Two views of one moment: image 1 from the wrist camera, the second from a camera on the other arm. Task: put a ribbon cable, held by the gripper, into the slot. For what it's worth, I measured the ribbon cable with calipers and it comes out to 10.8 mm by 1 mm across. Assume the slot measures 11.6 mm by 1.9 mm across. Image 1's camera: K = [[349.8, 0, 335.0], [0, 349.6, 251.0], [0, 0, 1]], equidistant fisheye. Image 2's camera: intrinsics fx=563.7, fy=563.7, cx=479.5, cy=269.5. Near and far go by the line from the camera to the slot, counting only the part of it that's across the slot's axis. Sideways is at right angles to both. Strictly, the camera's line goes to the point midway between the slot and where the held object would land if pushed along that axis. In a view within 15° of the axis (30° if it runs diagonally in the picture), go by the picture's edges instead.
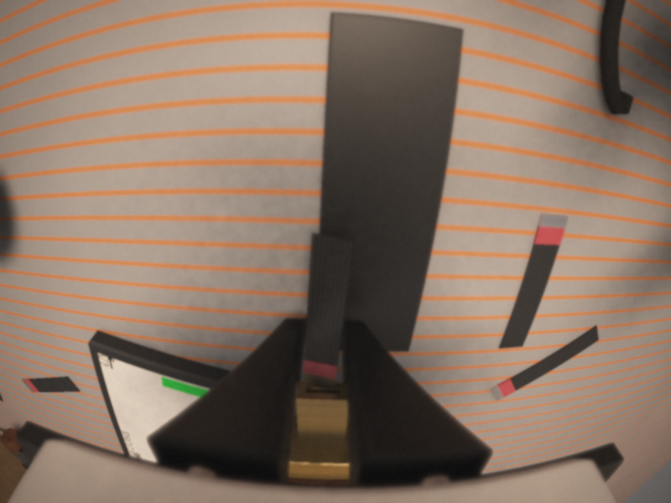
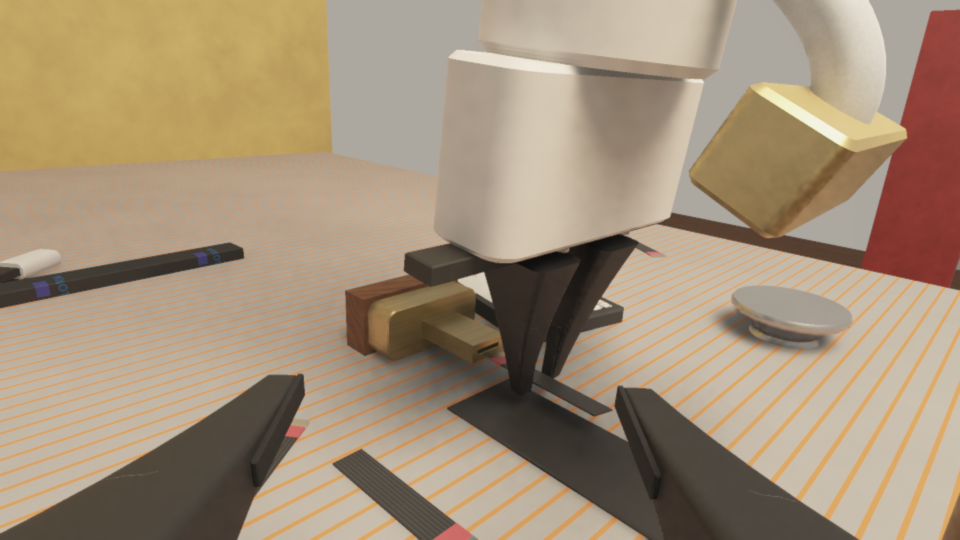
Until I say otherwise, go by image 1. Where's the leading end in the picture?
[319, 382]

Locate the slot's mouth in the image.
[323, 390]

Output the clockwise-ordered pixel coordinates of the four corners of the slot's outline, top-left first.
[306, 388], [340, 389], [340, 393], [305, 392]

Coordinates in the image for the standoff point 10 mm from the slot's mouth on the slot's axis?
[324, 371]

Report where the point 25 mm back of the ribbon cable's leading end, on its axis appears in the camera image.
[324, 327]

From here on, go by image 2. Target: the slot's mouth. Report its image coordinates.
[488, 348]

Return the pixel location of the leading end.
[493, 354]

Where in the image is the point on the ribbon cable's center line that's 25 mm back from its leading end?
[538, 378]

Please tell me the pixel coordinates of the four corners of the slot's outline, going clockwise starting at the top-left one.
[478, 350], [498, 342], [498, 346], [478, 354]

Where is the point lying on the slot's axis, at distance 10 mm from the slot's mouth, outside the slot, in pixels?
[506, 357]

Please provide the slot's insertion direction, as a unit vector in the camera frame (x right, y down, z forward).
[-0.70, -0.25, 0.67]

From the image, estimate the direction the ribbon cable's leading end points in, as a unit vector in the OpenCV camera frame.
[-0.67, -0.26, 0.70]

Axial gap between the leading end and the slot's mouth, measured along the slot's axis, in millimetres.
1.4 mm

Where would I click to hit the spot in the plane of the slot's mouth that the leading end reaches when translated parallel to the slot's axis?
[490, 353]

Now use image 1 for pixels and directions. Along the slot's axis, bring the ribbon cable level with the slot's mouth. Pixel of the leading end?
[318, 384]

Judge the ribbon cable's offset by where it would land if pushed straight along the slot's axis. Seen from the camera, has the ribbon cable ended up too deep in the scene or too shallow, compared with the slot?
Too deep

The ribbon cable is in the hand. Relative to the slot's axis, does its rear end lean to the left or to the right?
right

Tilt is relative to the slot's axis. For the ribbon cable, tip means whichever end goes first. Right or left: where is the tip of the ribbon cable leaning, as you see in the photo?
left

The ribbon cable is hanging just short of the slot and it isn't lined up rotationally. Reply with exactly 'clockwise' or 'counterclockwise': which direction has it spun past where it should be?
clockwise

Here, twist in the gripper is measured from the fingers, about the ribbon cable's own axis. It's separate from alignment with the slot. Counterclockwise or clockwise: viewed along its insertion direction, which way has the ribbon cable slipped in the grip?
It has slipped clockwise in the grip.

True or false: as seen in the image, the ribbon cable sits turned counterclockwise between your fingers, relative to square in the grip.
False

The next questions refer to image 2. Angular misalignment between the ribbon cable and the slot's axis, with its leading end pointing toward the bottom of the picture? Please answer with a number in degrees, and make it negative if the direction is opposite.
-1

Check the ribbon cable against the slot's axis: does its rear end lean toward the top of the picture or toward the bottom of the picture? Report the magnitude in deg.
1° down

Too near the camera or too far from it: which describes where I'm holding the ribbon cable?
Too far from it.
